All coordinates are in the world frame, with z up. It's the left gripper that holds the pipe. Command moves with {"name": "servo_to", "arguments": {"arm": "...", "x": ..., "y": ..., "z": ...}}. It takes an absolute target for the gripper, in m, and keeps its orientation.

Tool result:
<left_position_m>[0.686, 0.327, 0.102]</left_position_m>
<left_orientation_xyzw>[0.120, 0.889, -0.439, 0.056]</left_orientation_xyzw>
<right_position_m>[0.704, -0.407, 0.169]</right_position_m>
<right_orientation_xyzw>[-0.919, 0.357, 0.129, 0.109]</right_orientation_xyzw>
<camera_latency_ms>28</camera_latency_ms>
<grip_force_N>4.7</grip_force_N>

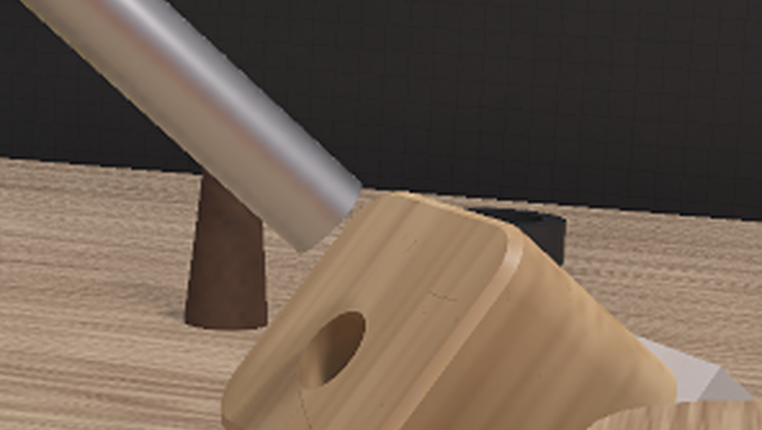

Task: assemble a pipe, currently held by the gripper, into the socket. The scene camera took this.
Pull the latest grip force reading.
4.7 N

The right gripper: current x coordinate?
0.704

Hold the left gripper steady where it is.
{"name": "servo_to", "arguments": {"arm": "left", "x": 0.686, "y": 0.327, "z": 0.102}}
